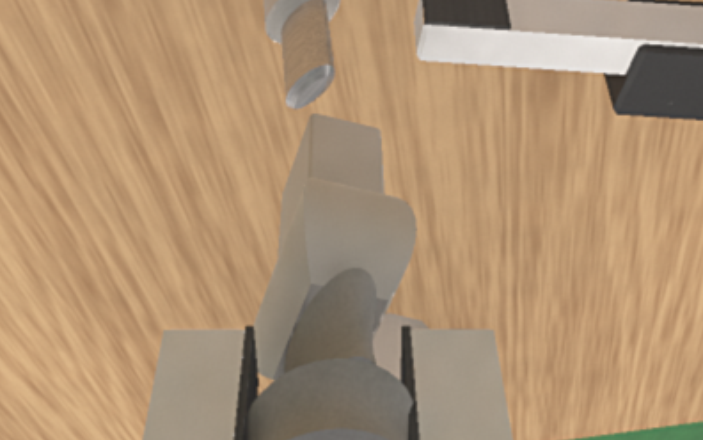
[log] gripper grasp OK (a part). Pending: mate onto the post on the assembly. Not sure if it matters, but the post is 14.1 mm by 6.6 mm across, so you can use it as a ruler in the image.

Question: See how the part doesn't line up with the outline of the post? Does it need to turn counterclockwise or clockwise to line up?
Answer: clockwise

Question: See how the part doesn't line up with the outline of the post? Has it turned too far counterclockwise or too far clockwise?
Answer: counterclockwise

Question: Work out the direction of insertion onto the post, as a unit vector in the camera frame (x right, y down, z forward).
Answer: [-0.07, -0.70, 0.71]

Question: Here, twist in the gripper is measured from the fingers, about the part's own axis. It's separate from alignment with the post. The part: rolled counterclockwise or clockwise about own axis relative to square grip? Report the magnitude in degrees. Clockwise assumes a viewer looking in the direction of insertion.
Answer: Clockwise, 18°

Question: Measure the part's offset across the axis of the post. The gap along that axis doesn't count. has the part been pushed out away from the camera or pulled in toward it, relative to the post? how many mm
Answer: pulled in toward the camera, 3.3 mm

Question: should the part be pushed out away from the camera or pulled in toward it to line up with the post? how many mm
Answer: pushed out away from the camera, 3.3 mm

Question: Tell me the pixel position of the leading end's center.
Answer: (330, 163)

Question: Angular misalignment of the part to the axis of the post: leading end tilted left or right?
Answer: Right

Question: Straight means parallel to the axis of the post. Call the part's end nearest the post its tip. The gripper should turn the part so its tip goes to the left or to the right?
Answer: So the tip goes to the left.

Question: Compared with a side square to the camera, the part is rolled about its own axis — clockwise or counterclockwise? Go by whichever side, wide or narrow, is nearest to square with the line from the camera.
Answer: Clockwise

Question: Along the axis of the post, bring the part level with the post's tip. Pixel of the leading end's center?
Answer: (320, 81)

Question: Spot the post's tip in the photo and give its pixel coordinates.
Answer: (310, 93)

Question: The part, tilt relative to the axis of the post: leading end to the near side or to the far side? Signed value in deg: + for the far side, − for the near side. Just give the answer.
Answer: 13

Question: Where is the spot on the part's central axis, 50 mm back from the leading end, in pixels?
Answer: (327, 407)
